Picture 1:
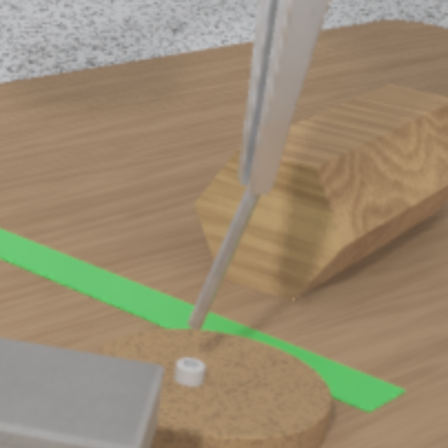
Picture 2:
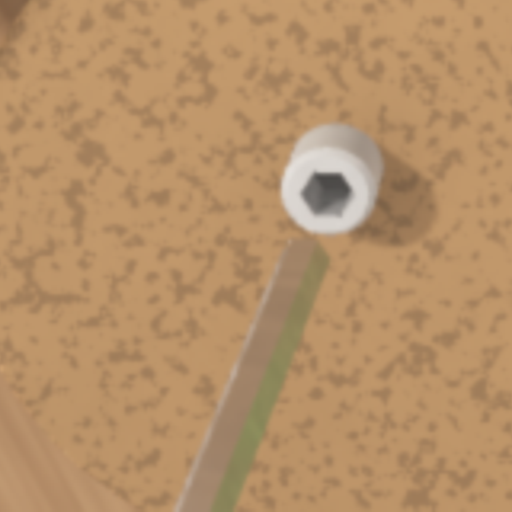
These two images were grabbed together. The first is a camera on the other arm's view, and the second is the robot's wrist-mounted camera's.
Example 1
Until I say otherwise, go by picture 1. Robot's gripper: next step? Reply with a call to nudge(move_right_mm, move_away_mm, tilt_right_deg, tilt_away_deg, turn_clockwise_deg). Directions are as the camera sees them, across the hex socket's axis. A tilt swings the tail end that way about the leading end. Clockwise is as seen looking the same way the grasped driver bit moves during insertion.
nudge(0.5, 0.1, -14, 1, -1)
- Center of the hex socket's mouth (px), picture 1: (191, 363)
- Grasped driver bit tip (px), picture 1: (193, 326)
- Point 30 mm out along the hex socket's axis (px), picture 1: (210, 230)
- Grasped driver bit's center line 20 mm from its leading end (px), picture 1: (230, 243)
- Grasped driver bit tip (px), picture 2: (307, 254)
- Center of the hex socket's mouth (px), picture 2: (327, 194)
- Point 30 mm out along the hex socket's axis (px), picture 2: (236, 476)
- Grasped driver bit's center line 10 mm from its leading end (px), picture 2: (258, 375)
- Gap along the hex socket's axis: 8.5 mm
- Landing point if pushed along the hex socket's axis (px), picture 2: (328, 186)
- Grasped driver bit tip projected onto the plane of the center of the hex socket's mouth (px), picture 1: (188, 363)
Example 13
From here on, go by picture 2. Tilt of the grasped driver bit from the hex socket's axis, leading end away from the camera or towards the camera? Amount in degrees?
14 degrees towards
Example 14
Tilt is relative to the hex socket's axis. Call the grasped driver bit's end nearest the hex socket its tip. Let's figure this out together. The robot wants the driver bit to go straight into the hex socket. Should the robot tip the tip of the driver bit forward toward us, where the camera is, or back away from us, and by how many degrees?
Back away from us, 14 degrees.
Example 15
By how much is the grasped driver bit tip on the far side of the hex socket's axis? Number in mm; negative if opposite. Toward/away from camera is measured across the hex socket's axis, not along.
-0.5
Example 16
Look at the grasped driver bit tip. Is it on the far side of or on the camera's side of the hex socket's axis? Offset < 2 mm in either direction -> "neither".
neither
